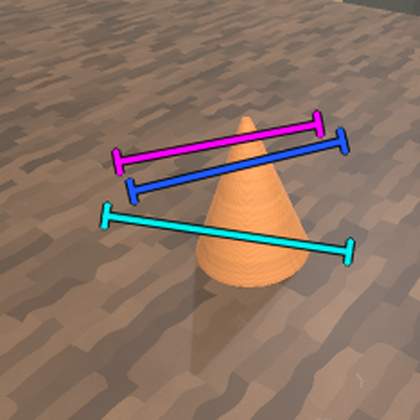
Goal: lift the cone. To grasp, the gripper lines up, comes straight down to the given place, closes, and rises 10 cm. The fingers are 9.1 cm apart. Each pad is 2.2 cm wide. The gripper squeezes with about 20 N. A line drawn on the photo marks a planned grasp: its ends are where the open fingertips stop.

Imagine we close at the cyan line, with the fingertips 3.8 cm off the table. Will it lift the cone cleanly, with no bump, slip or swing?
No
